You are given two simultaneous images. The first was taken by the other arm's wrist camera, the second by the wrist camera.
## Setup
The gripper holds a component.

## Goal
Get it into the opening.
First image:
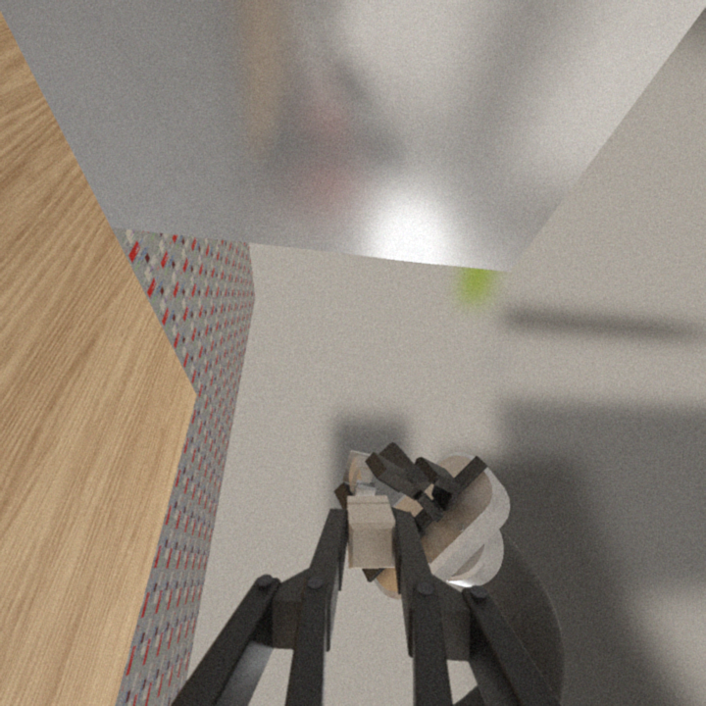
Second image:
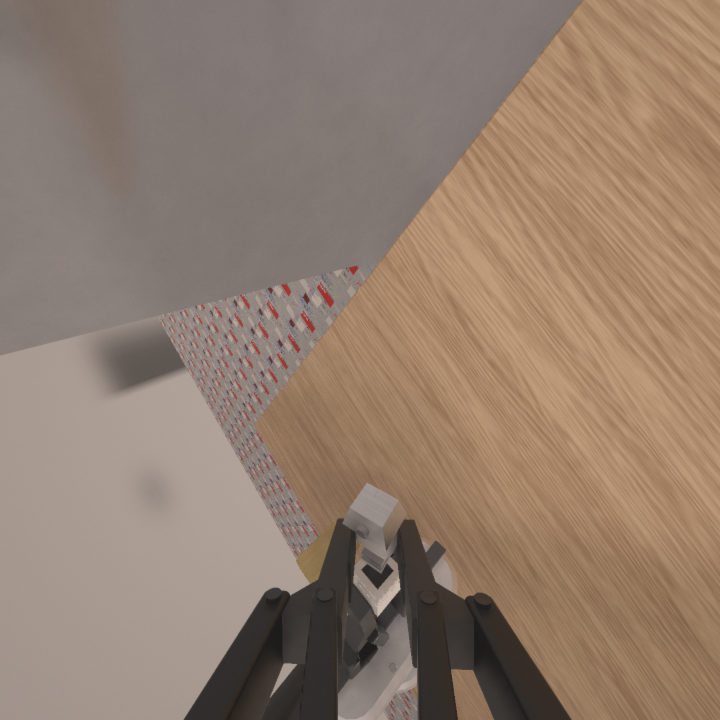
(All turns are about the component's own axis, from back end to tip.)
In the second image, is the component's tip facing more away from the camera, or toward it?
Away
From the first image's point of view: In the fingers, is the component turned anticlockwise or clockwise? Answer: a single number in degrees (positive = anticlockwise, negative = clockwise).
31.6
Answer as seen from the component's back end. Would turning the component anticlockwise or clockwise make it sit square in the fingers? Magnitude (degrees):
31.6° anticlockwise
